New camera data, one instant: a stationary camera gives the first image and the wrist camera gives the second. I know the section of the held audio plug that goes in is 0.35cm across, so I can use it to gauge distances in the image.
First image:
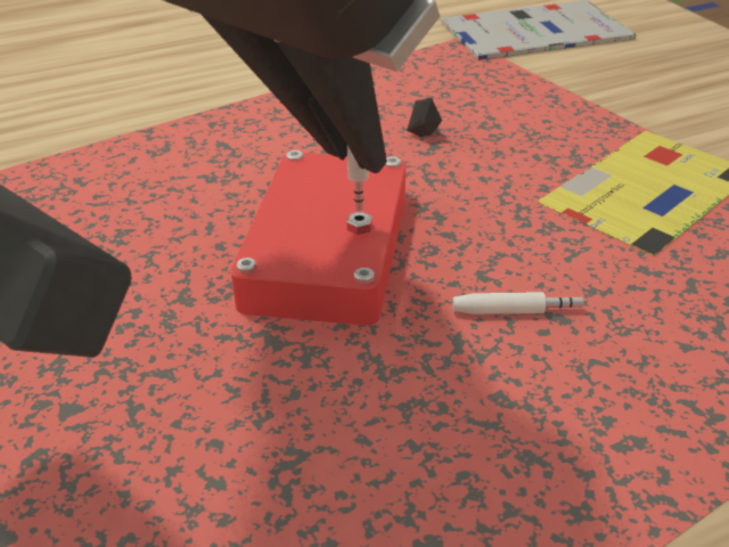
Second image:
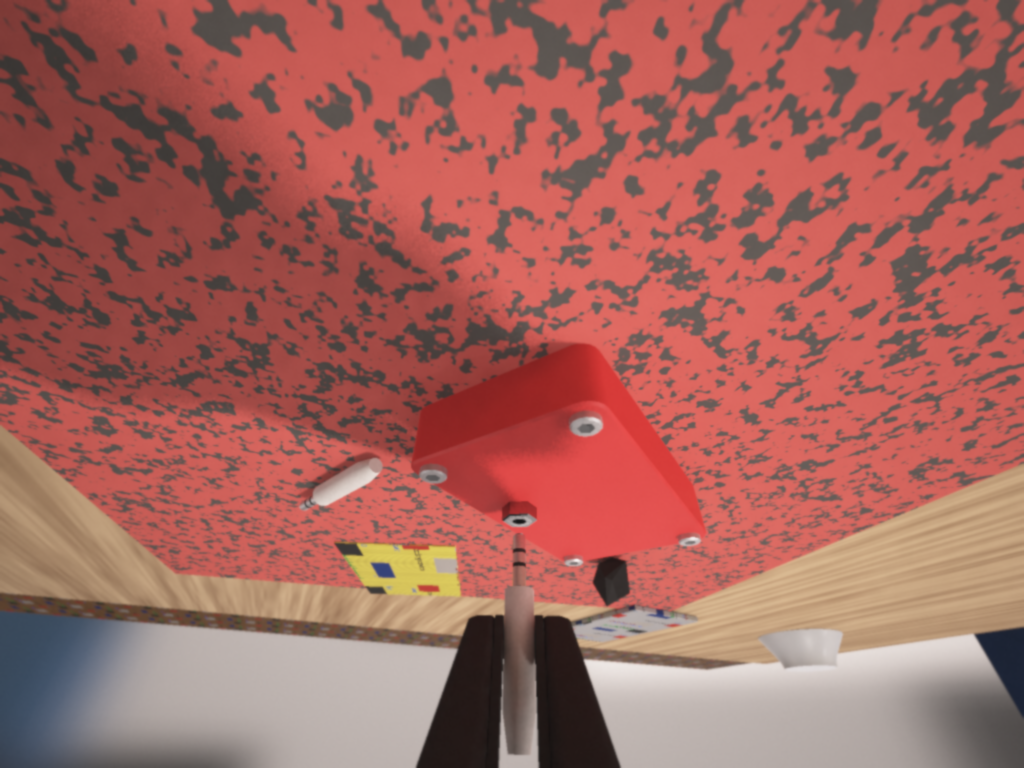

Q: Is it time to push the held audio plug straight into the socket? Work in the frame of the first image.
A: Yes. It's lined up and straight, so guide it straight in.
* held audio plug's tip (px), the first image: (358, 209)
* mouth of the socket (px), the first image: (359, 218)
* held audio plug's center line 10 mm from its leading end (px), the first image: (358, 186)
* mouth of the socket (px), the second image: (519, 521)
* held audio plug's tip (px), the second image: (519, 534)
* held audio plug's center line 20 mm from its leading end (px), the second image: (519, 616)
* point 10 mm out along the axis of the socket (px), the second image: (519, 558)
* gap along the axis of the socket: 3.8 mm
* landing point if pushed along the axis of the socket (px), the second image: (519, 521)
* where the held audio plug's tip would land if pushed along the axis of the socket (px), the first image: (359, 218)
